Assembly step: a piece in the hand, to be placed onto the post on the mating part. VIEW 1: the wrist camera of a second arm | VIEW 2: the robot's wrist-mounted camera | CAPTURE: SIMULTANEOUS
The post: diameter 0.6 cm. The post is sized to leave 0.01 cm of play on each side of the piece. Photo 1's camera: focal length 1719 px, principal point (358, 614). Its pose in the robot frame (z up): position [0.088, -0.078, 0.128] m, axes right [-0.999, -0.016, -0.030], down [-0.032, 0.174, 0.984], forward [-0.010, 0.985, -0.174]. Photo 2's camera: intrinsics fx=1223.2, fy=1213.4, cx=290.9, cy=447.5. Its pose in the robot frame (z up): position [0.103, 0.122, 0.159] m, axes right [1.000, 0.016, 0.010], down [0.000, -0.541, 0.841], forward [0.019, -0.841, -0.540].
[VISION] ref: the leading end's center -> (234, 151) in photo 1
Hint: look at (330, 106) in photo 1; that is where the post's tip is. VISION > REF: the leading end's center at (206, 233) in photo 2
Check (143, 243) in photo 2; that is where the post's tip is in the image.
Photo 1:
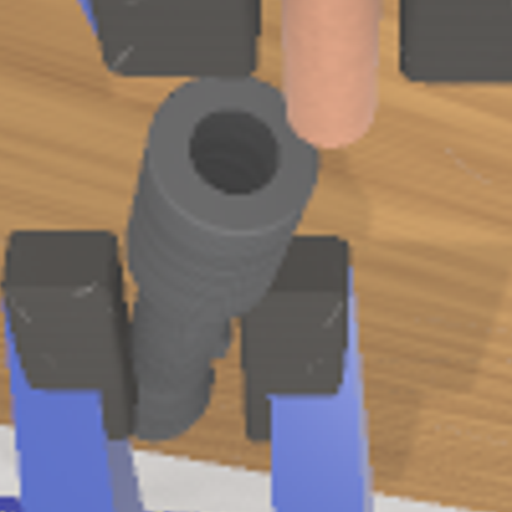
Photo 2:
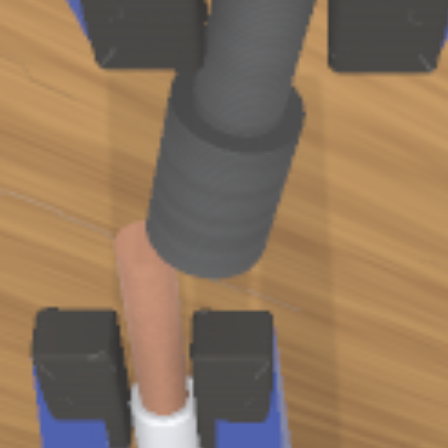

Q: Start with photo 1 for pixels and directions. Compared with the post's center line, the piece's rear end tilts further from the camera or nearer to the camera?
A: Further

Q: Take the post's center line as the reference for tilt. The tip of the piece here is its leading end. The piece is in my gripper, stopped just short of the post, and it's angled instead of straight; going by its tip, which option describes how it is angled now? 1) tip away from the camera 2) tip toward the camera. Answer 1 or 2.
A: 2

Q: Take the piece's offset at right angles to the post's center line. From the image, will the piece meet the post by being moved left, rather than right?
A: No

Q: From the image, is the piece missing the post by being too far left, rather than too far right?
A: Yes

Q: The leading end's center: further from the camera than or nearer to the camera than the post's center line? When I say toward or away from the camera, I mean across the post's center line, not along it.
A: Nearer

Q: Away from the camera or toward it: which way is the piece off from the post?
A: toward
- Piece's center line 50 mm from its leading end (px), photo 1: (156, 382)
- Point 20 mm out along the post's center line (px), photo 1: (330, 233)
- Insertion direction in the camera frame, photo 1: [0.02, -0.21, -0.98]
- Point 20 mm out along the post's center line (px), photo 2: (123, 93)
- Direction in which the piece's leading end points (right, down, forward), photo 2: [-0.22, 0.51, 0.83]
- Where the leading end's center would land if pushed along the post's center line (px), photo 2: (207, 256)
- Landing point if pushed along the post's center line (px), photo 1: (231, 127)
